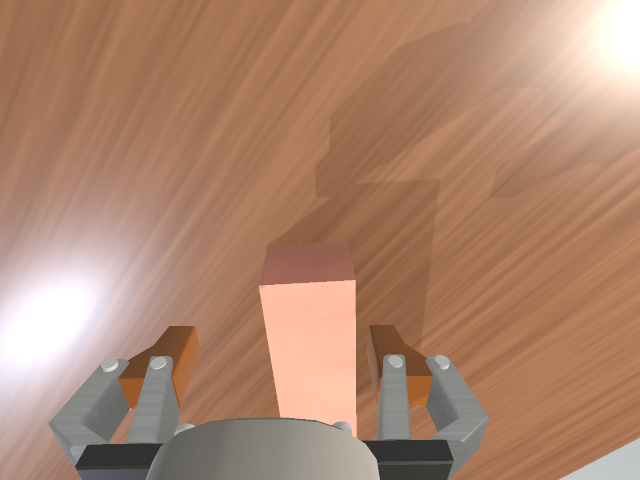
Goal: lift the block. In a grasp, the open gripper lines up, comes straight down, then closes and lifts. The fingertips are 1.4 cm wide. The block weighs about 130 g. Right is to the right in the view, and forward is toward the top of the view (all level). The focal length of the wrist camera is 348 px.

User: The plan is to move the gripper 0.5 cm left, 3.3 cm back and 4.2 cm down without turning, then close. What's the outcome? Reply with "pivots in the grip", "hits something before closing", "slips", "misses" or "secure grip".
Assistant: hits something before closing
